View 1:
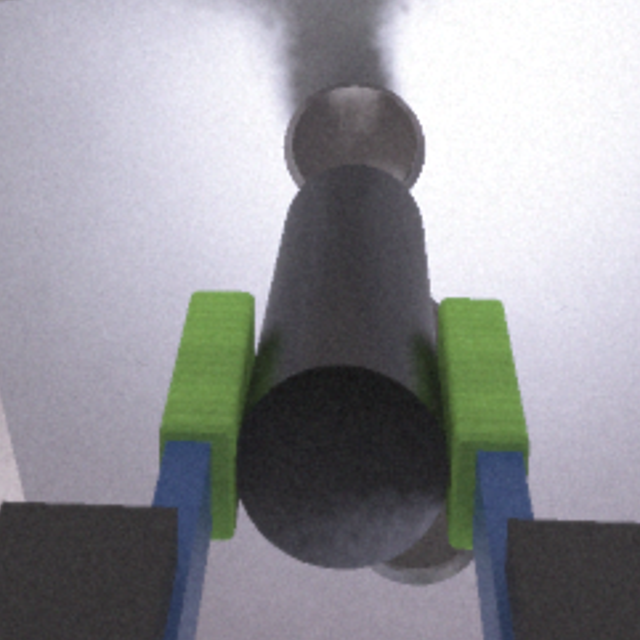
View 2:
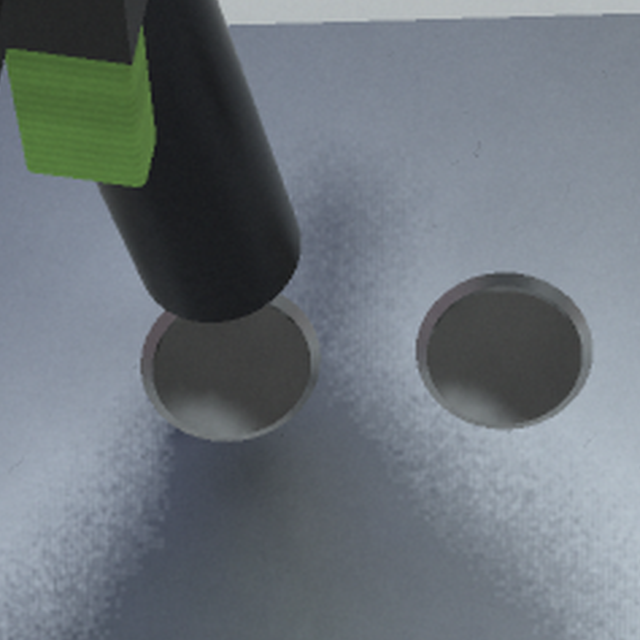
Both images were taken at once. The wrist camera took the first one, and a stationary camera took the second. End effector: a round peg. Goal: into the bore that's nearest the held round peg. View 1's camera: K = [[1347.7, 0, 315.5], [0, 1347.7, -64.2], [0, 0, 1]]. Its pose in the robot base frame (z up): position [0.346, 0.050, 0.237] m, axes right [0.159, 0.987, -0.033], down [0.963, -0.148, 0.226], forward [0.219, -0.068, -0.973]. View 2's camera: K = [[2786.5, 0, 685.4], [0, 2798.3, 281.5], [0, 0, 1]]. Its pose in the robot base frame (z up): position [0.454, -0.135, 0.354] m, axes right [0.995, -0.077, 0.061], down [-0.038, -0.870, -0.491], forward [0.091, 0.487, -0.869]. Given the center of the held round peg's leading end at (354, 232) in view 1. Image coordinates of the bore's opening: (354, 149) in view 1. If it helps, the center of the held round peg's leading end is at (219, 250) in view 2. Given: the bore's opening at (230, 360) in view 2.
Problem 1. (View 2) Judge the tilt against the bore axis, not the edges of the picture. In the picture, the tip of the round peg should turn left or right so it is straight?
left
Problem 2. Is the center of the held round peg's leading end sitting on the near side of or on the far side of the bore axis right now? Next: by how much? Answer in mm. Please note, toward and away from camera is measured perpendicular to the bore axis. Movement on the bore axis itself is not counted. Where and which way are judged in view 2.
0 mm
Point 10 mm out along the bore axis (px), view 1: (354, 173)
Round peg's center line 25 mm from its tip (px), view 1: (350, 297)
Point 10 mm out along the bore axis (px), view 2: (224, 323)
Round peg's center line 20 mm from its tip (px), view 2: (183, 163)
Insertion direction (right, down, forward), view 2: [-0.06, 0.49, 0.87]
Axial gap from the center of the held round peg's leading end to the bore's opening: 29 mm
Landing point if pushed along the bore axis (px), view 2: (238, 361)
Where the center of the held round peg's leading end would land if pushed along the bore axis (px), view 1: (354, 154)
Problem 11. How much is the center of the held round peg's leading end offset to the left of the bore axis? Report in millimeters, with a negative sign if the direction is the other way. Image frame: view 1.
0
